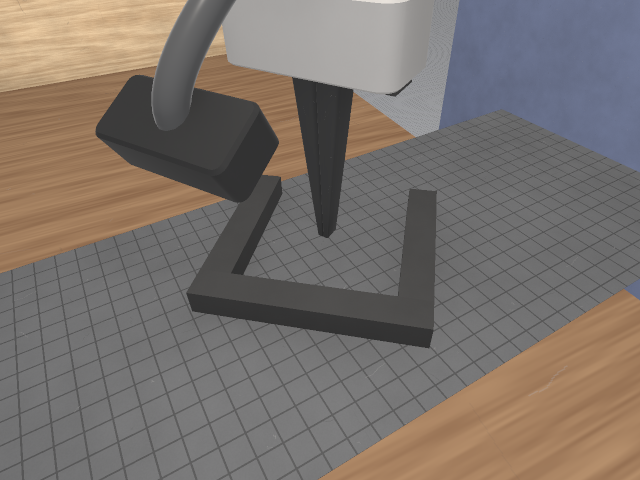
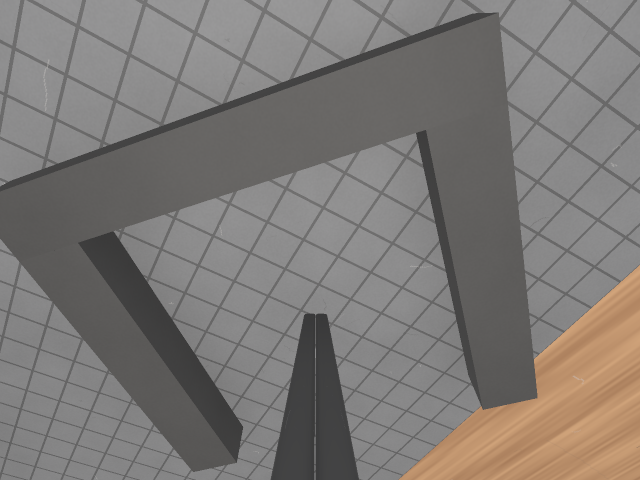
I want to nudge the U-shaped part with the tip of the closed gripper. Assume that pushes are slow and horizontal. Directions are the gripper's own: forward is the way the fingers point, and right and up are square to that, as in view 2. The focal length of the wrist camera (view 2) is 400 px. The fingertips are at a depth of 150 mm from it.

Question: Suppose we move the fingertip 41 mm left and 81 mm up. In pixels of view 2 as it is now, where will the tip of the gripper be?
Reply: (167, 96)

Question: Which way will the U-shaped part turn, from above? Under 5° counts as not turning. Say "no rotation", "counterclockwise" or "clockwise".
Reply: no rotation
